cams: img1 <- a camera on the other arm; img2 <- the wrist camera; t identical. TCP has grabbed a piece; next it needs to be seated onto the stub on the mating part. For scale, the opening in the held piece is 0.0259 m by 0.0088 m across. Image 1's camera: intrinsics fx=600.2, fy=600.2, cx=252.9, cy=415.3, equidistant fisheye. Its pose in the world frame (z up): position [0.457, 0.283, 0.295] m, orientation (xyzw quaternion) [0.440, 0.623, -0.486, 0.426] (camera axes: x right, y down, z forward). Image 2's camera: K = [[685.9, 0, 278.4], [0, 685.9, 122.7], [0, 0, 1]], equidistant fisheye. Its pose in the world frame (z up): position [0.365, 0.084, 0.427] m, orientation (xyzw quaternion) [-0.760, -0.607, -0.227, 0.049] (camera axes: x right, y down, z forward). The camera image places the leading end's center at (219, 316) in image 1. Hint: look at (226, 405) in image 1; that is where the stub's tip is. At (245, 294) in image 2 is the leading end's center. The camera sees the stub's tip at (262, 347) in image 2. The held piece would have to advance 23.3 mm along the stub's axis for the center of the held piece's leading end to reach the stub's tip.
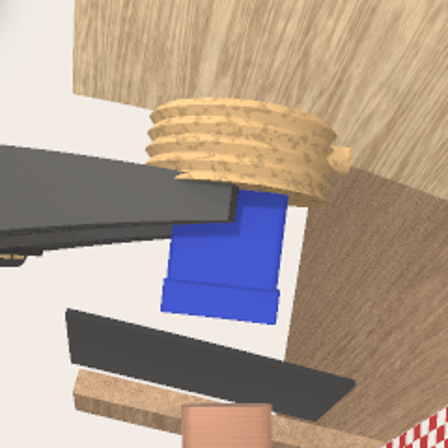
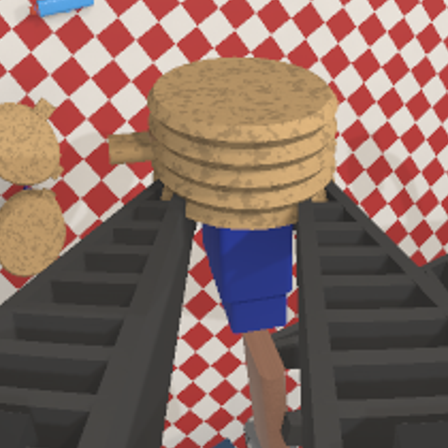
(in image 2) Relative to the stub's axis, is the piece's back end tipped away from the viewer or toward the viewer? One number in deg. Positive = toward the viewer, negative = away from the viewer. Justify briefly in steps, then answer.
If it were straight, the piece would be seen about 46° from end-on
It's seen about 54° from end-on
Its back end leans 54 - 46 = 8° away from the viewer, so its leading end points toward the viewer
Final answer: -8
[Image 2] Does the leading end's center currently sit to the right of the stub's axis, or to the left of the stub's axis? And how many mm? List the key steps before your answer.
Leading end at (245, 294), stub at (262, 347)
Gap along the axis ≈ 23.3 mm
Pushed straight on, it lands at (252, 354)
Its miss has a component of 10.3 px to the left
Scale that way ≈ 3.68 px/mm
Offset = 10.3 / 3.68 = 2.8 mm
Final answer: 2.8 mm left
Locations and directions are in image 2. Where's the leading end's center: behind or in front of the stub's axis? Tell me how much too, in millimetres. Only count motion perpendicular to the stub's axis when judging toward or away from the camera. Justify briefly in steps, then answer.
Image 2: leading end at (245, 294), stub at (262, 347)
Image 1: leading end at (219, 316), stub at (226, 405)
Let g be the gap along the axis, d the offset away from image 2's camera, and s the offset to the right in image 2
s ≈ -2.8 mm
In image 2 it looks 13.7 mm out along the axis: 0.66 g + 0.75 d + 0.01 s = 13.7
In image 1 it looks 23.6 mm out along the axis: 0.99 g - 0.03 d - 0.12 s = 23.6
Solving: g = 23.4 mm, d = -2.3 mm
Final answer: 2.3 mm in front
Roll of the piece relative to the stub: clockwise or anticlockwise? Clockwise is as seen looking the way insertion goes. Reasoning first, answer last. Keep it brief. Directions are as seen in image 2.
Across its leading end, its midline runs from (219, 297) to (271, 290)
Matched to the stub, that would run from (220, 298) to (270, 289)
So it's rolled about 2° clockwise
Final answer: Clockwise
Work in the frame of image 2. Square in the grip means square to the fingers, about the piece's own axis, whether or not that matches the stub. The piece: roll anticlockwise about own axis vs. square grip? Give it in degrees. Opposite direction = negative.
15
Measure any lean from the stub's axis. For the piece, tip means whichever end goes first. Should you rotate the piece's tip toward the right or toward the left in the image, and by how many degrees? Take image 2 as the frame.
Toward the right, 4°
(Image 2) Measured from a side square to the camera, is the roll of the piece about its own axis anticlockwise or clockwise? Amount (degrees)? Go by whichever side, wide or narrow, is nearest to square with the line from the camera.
12° anticlockwise
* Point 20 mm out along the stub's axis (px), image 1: (225, 329)
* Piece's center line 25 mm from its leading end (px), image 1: (230, 223)
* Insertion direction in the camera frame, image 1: [0.01, 0.99, 0.14]
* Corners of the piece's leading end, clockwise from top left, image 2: (208, 265), (256, 258), (287, 326), (232, 335)
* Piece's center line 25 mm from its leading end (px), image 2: (243, 206)
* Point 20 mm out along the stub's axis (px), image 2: (257, 296)
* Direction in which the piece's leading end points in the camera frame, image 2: [0.00, 0.93, 0.37]
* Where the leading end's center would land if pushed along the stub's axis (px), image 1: (220, 403)
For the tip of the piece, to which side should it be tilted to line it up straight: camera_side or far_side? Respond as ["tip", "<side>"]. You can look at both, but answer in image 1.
["tip", "camera_side"]
